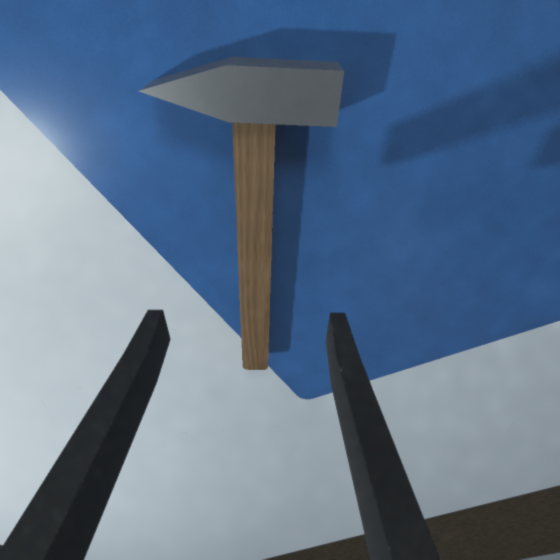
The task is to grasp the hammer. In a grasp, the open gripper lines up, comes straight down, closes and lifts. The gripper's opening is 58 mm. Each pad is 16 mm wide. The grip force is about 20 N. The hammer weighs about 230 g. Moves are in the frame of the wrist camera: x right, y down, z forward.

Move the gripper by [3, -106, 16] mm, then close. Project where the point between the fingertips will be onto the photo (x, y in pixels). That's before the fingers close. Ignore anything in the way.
[257, 60]

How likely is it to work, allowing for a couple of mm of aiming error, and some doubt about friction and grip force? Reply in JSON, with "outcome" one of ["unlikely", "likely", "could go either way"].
{"outcome": "unlikely"}
